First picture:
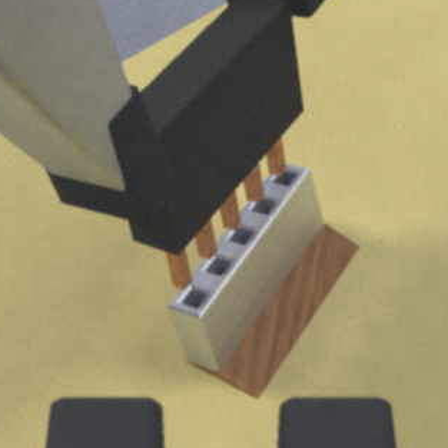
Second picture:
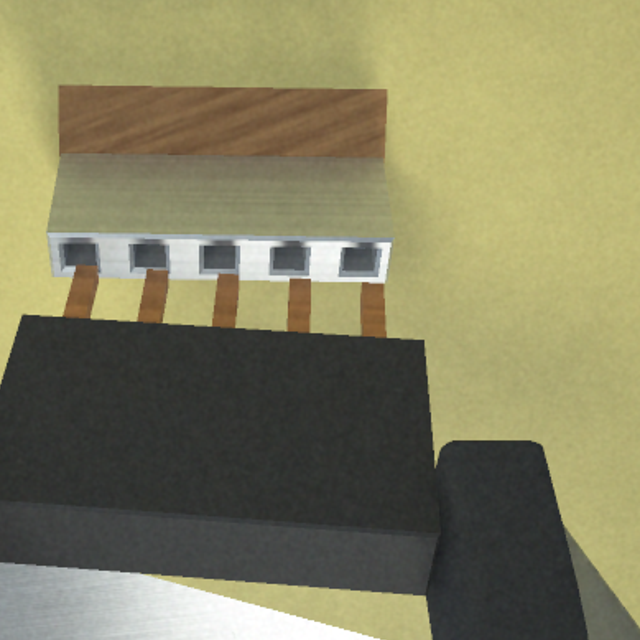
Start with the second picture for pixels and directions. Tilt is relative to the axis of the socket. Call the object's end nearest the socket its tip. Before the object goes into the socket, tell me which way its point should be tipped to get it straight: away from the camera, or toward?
Toward

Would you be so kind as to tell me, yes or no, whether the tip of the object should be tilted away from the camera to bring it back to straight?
No

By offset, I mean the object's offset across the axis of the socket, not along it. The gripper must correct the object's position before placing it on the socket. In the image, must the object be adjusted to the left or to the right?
To the left

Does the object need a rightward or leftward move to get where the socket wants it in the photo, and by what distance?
Leftward, 1.1 mm

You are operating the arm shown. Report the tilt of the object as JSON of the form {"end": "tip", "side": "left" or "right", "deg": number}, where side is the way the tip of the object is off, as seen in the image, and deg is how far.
{"end": "tip", "side": "right", "deg": 3.7}

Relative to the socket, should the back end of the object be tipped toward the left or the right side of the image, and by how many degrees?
Toward the right side, 3.7 degrees
